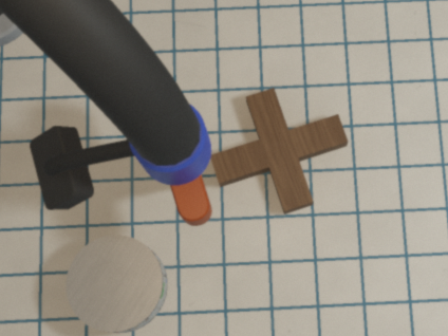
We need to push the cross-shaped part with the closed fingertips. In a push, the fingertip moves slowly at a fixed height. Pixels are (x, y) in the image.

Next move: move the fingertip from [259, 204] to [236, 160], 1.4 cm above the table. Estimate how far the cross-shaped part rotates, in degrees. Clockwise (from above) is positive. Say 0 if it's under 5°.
18
